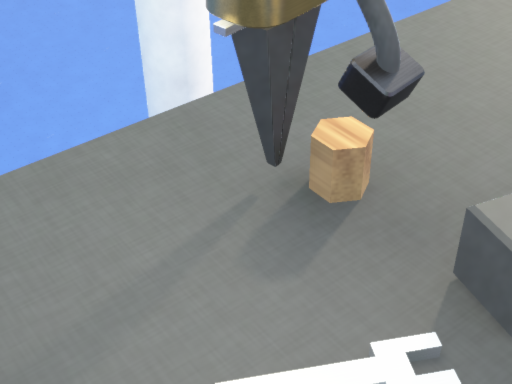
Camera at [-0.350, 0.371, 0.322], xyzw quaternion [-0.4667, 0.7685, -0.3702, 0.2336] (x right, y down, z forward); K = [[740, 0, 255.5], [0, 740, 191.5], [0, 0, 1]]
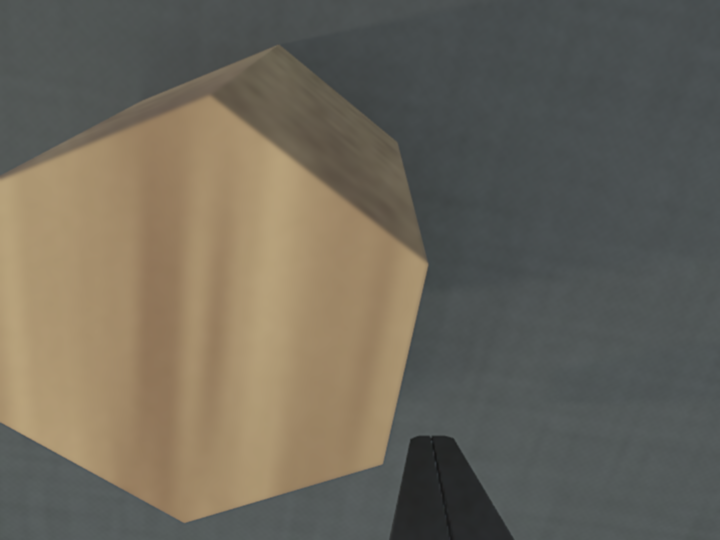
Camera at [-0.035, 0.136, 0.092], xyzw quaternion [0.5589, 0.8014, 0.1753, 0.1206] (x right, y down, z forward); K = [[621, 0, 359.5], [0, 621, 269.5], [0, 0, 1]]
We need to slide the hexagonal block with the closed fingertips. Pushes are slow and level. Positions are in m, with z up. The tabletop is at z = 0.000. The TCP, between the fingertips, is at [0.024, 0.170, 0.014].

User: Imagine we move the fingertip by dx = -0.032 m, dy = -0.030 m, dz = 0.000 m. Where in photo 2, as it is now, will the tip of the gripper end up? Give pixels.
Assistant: [317, 215]

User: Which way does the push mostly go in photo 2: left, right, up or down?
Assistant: up

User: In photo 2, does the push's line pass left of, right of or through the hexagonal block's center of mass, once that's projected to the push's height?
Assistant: Right of it

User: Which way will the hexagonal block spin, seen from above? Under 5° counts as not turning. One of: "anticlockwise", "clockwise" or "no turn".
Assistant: anticlockwise
